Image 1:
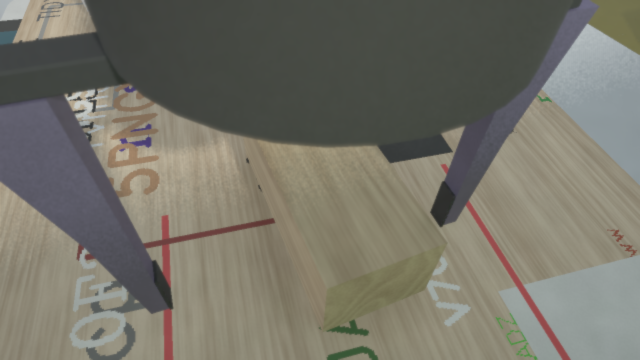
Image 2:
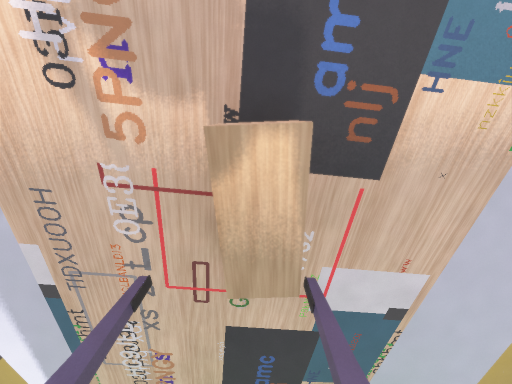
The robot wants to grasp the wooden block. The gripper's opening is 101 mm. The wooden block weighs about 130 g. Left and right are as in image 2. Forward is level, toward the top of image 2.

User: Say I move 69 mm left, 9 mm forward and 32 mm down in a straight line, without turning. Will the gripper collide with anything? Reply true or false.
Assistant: true
